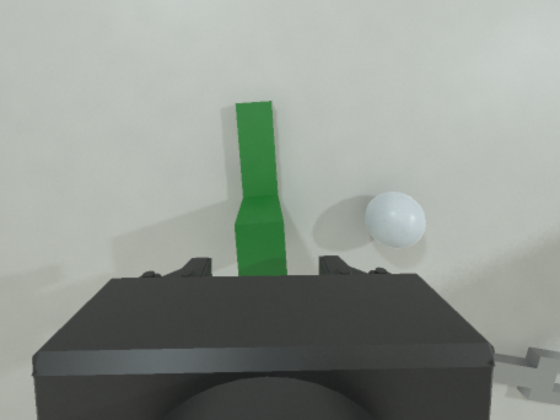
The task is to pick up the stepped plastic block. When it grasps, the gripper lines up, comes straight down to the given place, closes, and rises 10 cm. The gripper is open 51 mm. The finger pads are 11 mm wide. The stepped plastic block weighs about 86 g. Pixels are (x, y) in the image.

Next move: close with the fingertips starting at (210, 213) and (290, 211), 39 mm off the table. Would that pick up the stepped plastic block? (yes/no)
yes
